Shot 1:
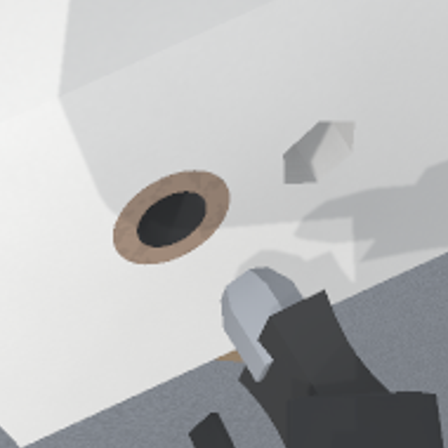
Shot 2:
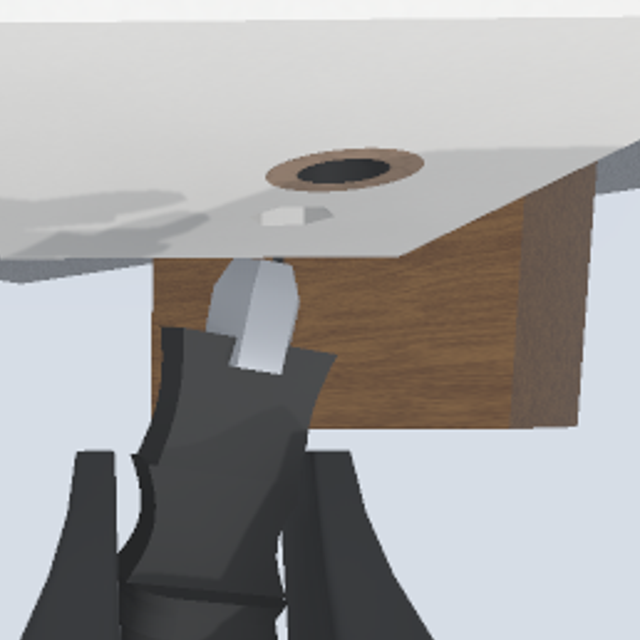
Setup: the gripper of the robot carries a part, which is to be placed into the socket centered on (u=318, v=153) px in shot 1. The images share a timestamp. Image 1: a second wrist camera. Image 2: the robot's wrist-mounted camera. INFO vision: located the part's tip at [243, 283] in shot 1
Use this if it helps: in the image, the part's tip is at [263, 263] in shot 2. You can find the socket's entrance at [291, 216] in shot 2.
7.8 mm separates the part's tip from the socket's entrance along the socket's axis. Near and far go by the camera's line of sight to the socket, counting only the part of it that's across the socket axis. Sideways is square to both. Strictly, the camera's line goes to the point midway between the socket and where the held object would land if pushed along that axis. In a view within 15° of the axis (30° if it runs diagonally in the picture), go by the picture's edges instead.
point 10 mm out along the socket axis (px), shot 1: [358, 217]
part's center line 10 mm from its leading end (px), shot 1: [286, 351]
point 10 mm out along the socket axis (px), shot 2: [289, 301]
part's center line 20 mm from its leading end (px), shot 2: [224, 448]
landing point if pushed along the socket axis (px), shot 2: [266, 186]
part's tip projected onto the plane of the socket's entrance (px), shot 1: [217, 234]

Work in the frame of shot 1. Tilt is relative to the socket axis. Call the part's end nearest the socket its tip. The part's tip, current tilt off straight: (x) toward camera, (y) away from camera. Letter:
x

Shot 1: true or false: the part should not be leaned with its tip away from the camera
false

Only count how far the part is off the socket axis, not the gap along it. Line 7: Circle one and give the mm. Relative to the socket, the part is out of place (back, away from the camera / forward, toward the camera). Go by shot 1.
Back, away from the camera, 2.3 mm

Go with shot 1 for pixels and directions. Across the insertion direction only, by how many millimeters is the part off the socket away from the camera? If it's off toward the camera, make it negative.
+2.3 mm

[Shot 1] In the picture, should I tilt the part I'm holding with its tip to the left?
No

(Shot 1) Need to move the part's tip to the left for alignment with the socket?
no

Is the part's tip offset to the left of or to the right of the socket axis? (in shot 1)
left

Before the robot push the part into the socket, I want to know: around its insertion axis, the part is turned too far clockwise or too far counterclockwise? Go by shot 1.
Too far clockwise

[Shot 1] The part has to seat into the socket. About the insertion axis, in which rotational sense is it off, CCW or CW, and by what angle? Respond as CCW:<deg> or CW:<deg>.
CW:13
